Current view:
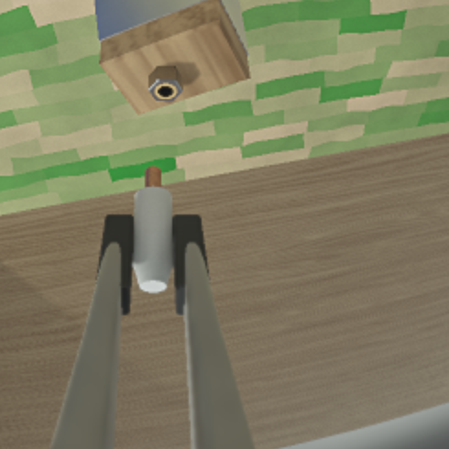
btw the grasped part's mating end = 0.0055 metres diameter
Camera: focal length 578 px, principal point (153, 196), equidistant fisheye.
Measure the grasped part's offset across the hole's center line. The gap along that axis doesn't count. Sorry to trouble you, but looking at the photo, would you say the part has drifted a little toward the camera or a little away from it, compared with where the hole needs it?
away

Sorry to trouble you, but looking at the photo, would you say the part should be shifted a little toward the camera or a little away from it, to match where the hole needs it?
toward

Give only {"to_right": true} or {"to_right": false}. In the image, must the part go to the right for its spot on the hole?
{"to_right": true}
